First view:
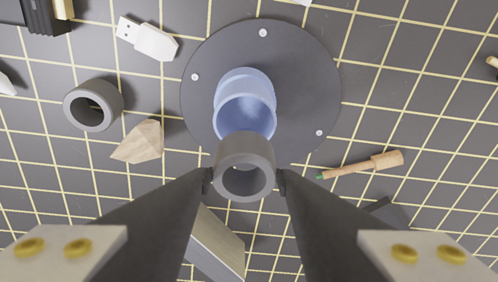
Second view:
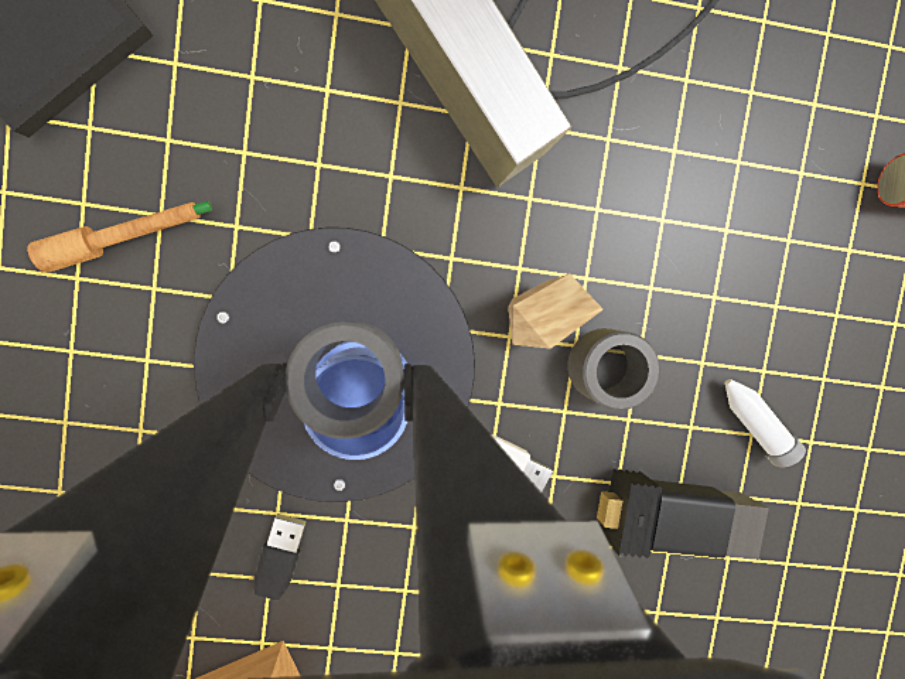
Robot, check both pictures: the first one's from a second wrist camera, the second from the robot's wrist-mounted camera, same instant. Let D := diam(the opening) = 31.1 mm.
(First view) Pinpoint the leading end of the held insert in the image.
(244, 155)

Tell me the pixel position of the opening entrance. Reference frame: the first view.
(244, 123)

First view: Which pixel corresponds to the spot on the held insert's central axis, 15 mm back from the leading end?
(244, 173)

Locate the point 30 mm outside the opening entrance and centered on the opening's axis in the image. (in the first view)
(244, 154)

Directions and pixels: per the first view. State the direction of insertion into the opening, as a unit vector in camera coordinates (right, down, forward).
[-0.01, -0.52, 0.86]

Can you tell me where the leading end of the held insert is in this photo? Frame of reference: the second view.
(351, 372)

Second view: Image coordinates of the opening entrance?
(355, 407)

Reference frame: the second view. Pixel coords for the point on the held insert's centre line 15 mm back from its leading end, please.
(346, 378)

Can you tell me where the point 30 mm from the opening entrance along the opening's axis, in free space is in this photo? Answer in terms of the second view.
(345, 432)

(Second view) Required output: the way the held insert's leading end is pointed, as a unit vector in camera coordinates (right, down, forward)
[-0.09, -0.05, 0.99]

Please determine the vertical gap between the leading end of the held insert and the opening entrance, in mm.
11.2 mm

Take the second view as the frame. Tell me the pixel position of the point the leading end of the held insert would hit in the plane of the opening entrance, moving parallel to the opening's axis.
(354, 367)

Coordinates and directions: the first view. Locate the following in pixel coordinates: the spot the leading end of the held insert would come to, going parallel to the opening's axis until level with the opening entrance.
(244, 144)

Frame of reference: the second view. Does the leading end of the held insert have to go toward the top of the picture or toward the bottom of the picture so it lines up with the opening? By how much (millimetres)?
Down, 13.0 mm

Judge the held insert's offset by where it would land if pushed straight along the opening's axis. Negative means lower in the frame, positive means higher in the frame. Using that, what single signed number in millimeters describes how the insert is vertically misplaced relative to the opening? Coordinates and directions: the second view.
+13.0 mm
